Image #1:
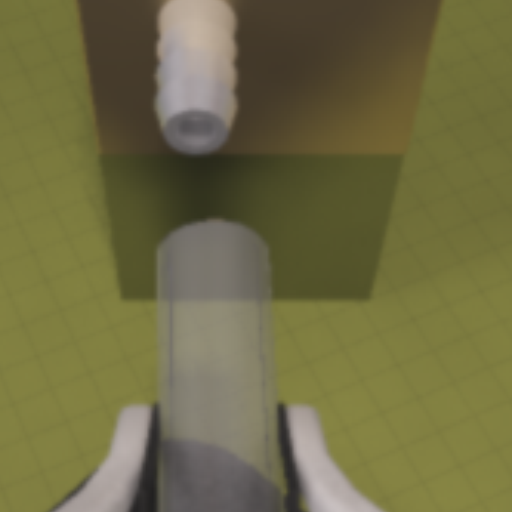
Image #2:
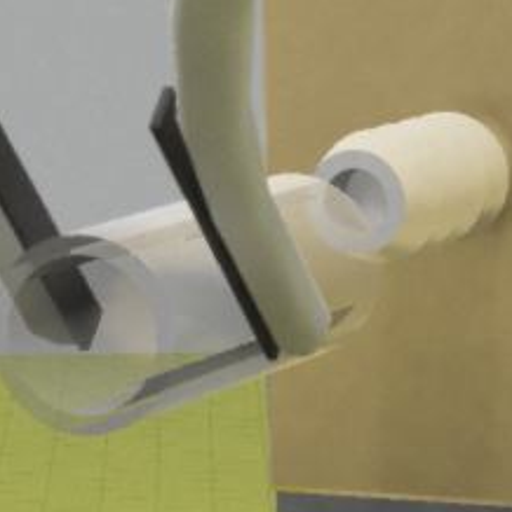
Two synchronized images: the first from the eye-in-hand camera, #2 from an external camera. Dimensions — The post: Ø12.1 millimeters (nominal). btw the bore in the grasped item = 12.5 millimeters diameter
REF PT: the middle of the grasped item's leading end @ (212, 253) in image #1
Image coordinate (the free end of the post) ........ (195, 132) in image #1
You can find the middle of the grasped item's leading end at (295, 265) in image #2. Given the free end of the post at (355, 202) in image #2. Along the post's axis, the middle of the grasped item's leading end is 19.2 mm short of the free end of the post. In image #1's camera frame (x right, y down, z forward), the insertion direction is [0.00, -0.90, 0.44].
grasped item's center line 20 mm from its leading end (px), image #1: (217, 377)
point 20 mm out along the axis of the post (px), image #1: (194, 244)
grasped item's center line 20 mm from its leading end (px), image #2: (203, 295)
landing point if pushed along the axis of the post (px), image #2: (382, 239)
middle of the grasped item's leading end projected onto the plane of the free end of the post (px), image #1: (213, 147)
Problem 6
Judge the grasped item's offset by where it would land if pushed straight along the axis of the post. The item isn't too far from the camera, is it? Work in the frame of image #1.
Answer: Yes, it is.
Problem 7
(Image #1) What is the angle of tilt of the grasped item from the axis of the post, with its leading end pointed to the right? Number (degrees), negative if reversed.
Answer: -2
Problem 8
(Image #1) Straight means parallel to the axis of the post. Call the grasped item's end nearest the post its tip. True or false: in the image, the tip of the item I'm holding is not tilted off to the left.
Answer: False
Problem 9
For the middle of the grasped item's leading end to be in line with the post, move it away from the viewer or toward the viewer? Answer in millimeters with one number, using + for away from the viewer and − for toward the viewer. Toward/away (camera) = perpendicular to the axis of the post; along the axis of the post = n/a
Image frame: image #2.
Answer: +1.5
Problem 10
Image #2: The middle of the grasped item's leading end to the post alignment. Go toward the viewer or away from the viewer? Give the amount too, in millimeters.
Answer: 1.5 mm away
